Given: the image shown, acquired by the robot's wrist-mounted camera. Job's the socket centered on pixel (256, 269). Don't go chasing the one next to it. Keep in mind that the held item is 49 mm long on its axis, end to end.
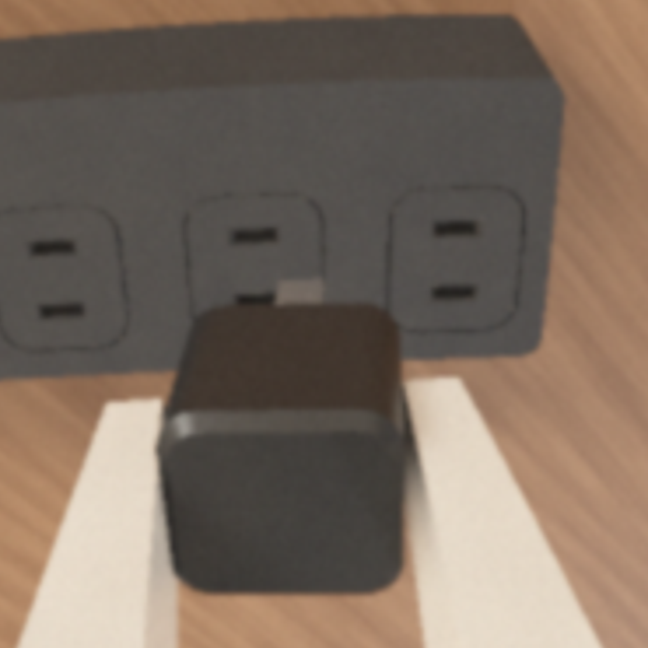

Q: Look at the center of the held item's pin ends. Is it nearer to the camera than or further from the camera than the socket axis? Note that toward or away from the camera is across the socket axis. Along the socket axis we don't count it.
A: Nearer
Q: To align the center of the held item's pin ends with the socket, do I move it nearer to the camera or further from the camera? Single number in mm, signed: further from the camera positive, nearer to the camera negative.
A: +10.0
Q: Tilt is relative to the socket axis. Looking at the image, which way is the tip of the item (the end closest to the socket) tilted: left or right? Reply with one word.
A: right
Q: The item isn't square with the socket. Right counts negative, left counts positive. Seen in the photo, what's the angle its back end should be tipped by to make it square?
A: -5.6°
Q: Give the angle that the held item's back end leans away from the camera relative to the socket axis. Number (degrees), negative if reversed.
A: -8.7
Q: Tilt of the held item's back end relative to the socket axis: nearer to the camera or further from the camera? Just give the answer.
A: Nearer
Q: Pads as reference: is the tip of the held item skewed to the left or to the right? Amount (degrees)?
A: Right, 5.9°
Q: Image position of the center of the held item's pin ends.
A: (304, 324)
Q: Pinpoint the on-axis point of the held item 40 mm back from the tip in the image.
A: (286, 473)
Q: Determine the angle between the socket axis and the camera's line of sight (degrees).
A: 31.0°
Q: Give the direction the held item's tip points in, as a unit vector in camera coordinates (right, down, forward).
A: [0.13, -0.53, 0.84]
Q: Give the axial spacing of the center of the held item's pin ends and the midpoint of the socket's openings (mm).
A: 32.6 mm
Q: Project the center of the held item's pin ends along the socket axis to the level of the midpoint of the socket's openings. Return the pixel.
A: (293, 215)
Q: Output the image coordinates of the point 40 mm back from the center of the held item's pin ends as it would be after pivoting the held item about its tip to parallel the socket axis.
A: (322, 514)
